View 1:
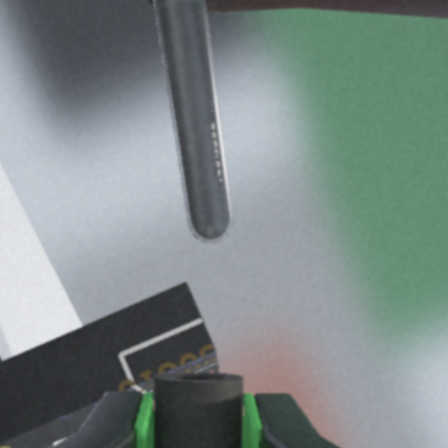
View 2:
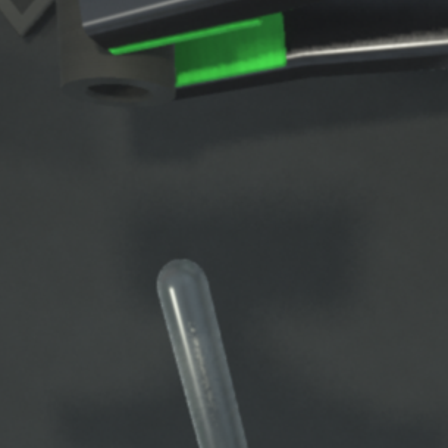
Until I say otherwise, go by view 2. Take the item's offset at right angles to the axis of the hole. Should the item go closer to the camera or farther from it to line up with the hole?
Farther
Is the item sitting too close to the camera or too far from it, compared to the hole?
Too close
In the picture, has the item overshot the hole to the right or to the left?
It has overshot to the right.
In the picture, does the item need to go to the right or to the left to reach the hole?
It needs to go to the left.
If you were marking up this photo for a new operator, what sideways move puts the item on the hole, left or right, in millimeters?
Left, 9.7 mm
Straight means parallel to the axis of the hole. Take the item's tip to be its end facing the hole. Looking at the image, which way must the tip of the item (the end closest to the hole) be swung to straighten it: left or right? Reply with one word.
right
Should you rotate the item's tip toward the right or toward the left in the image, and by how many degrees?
Toward the right, 13.9°
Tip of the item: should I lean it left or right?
Right.
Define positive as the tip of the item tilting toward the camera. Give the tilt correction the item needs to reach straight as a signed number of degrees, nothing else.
-4.9
